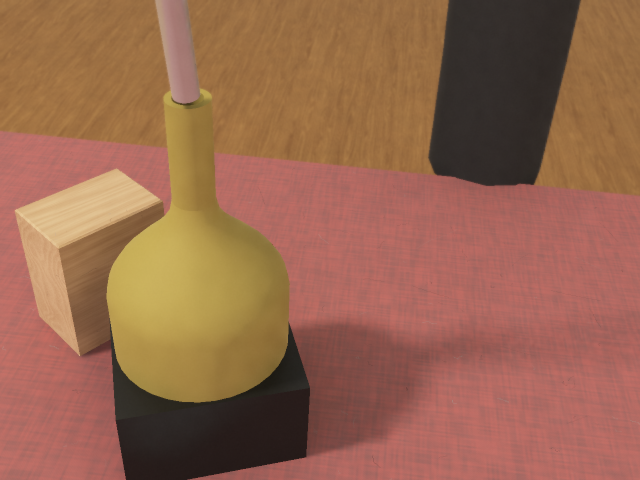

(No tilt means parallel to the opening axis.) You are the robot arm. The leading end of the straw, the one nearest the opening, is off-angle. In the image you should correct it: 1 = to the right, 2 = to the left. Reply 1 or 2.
2
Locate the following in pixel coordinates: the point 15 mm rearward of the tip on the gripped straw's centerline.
[177, 41]
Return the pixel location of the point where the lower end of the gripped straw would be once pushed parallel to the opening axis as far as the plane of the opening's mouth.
[186, 107]
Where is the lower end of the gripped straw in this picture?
[186, 94]
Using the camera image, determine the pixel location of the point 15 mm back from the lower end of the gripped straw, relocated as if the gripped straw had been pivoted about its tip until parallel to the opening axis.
[182, 36]
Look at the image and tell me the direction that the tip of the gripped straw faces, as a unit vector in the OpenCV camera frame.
[0.00, 0.68, 0.73]
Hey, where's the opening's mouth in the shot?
[187, 97]
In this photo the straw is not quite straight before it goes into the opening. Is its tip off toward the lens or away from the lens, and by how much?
Away from the lens, 9°
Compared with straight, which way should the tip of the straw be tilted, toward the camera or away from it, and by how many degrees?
Toward the camera, 9°
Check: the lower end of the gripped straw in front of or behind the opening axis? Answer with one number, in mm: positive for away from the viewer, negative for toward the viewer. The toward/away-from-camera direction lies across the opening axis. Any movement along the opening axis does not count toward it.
-5.0
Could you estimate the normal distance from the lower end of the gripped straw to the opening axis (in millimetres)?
5.0
